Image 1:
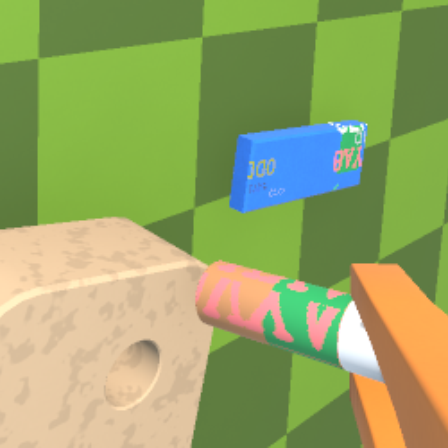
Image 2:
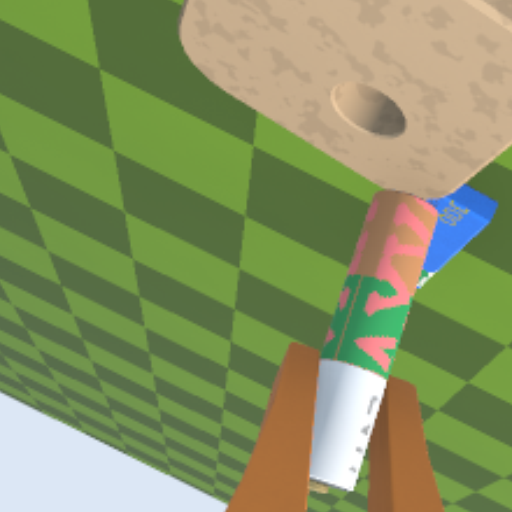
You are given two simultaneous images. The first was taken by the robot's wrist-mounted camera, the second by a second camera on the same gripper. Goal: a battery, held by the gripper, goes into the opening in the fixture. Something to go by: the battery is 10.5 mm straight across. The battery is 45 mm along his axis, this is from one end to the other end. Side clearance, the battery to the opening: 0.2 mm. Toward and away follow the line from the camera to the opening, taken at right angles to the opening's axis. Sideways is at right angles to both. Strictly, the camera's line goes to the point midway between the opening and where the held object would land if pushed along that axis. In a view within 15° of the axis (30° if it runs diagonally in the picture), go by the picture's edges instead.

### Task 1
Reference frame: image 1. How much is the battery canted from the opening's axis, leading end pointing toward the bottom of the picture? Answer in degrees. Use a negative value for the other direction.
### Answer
12
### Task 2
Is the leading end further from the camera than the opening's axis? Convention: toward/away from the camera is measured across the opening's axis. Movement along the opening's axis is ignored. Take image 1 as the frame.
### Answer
yes
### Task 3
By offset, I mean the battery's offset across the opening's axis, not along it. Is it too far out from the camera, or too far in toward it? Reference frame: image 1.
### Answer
Too far out from the camera, 3 mm.
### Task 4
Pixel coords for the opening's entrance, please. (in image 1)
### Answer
(134, 374)
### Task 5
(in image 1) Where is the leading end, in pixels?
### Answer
(213, 291)
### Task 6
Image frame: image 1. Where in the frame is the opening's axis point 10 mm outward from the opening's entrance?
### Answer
(173, 407)
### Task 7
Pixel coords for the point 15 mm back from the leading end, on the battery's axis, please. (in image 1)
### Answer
(286, 313)
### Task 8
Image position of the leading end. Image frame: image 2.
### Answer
(406, 203)
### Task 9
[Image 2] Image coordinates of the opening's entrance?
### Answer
(368, 111)
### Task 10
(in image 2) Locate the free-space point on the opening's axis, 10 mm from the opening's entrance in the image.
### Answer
(337, 166)
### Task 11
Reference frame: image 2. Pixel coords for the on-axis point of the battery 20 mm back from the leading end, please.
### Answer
(367, 325)
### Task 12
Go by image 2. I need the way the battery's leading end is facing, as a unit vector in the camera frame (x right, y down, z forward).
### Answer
[0.30, -0.93, 0.23]
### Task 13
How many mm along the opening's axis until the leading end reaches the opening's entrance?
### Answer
3 mm
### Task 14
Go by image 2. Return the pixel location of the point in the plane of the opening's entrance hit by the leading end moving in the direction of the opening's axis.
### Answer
(413, 189)
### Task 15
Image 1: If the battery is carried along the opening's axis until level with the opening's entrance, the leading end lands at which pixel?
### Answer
(203, 285)
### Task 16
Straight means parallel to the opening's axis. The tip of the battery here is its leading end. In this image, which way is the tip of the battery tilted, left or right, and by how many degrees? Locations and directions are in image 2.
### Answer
Left, 9 degrees
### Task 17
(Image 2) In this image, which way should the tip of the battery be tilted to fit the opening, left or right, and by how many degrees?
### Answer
Right, 9 degrees
